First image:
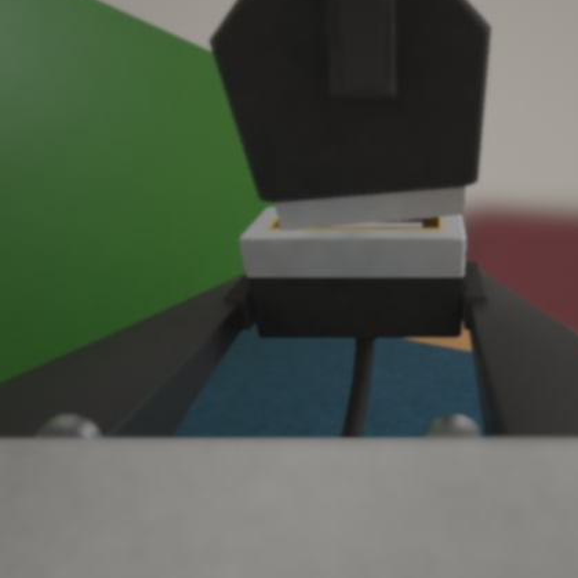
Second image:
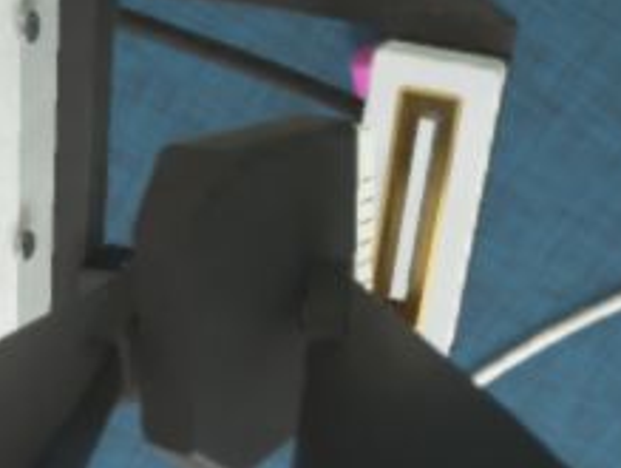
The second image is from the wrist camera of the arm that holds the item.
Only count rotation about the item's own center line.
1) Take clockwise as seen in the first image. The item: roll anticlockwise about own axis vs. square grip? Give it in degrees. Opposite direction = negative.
-1

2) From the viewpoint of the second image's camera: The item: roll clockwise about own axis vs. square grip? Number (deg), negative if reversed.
+1

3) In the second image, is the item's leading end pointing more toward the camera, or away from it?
Away
